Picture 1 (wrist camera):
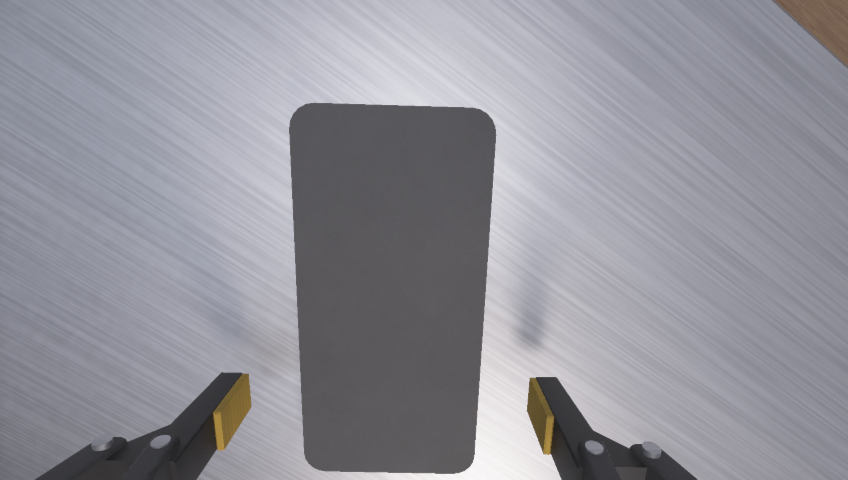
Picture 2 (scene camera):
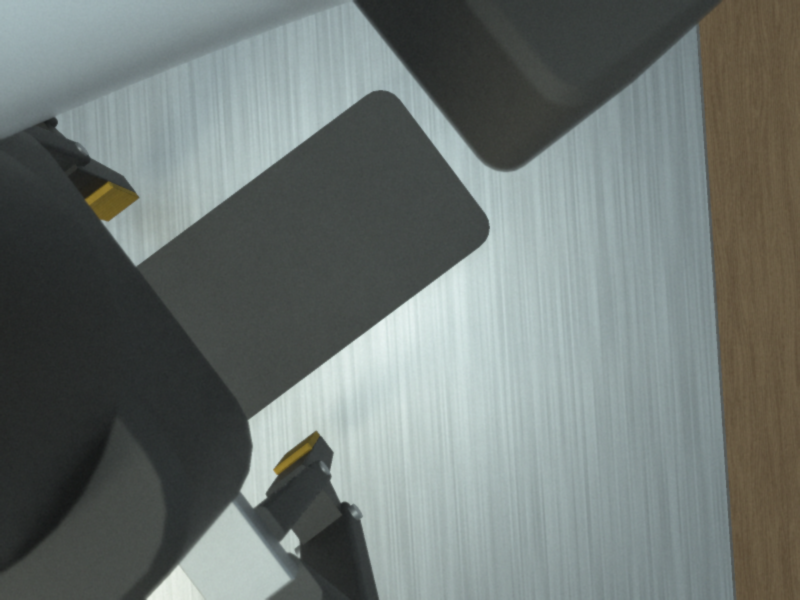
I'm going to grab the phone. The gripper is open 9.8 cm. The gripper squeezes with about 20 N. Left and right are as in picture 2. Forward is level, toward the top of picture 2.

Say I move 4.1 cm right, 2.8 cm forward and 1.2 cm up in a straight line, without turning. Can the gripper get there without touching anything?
Yes
